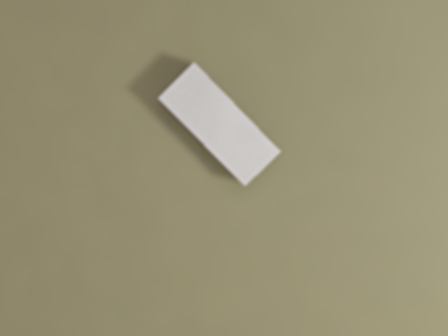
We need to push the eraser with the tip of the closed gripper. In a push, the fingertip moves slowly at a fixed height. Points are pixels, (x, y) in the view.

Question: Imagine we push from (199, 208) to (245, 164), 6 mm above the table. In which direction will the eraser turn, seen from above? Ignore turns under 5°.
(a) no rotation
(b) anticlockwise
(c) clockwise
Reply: b
